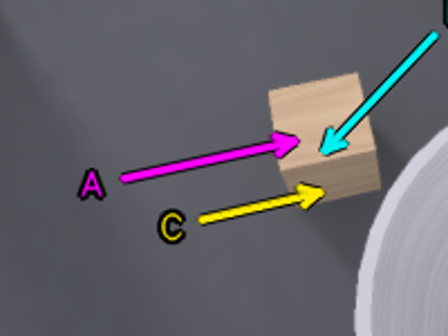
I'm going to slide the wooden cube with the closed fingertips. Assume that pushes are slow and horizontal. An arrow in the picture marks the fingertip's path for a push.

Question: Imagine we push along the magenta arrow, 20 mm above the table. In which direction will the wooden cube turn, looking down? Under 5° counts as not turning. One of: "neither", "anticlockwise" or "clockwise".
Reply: neither
